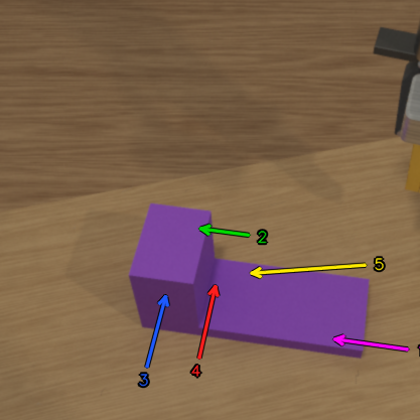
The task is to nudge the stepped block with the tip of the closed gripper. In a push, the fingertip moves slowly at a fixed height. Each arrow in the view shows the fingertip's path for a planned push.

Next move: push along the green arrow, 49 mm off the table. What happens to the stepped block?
It slides, and turns counterclockwise by about 15° (seen from above).
